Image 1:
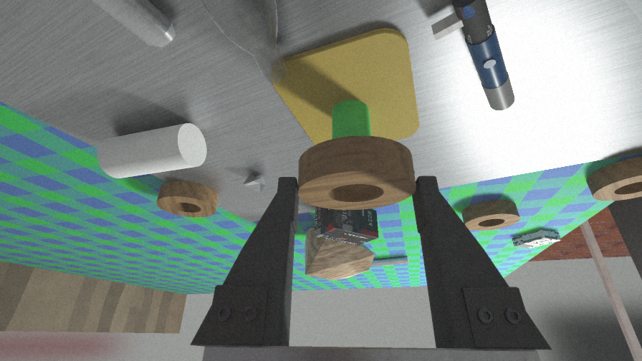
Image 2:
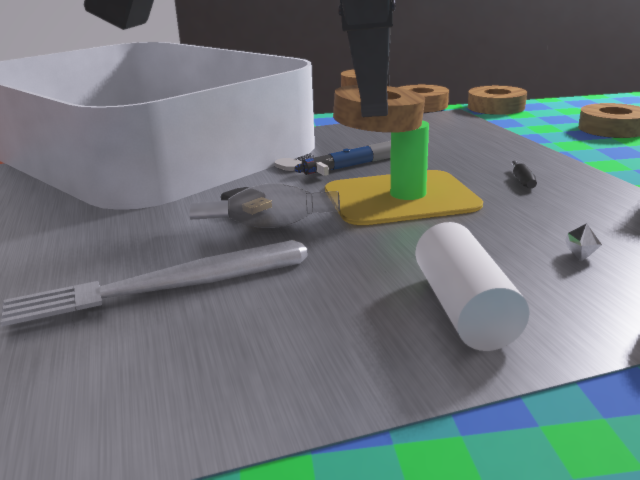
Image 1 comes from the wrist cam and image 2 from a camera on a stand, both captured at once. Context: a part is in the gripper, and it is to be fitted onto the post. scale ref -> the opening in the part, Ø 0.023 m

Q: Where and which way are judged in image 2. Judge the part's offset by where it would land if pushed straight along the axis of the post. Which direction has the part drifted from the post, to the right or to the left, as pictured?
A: It has drifted to the left.
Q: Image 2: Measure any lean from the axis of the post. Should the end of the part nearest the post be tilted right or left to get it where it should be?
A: right
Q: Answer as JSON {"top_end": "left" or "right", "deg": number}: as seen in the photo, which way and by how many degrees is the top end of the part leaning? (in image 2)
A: {"top_end": "right", "deg": 6}
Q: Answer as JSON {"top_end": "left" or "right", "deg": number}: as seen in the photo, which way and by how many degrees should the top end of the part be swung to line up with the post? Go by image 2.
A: {"top_end": "left", "deg": 6}
